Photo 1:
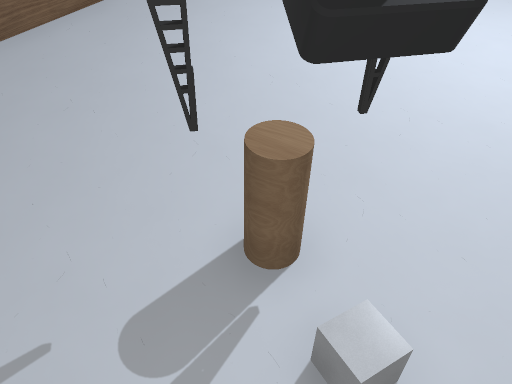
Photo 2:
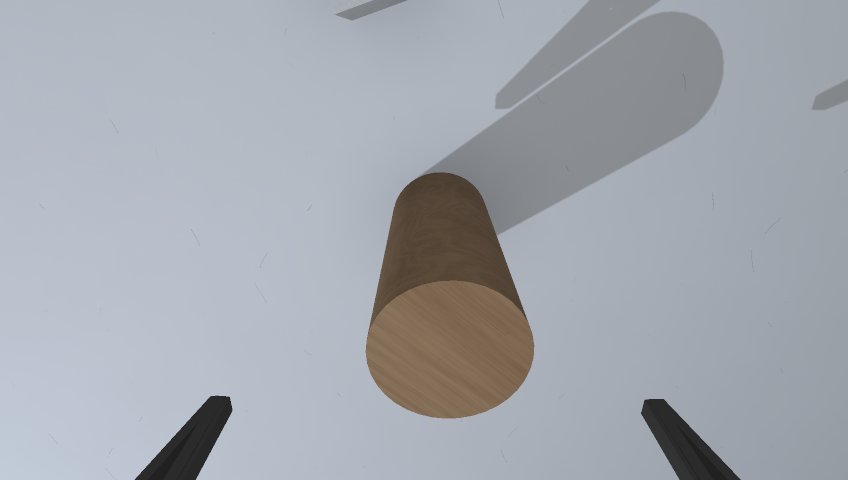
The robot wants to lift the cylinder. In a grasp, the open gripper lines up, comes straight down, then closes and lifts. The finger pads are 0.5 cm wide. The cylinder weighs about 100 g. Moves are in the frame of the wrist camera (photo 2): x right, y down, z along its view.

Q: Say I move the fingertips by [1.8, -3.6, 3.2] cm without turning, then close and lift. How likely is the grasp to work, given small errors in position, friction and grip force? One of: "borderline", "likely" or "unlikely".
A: borderline

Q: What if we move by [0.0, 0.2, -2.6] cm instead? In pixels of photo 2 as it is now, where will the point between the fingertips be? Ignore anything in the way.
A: [439, 459]

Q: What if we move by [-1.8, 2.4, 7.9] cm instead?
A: [391, 392]

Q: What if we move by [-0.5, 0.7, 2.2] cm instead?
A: [418, 400]

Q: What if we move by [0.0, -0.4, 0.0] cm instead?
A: [436, 388]

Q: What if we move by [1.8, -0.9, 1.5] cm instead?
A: [493, 355]

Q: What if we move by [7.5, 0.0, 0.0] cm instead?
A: [717, 404]
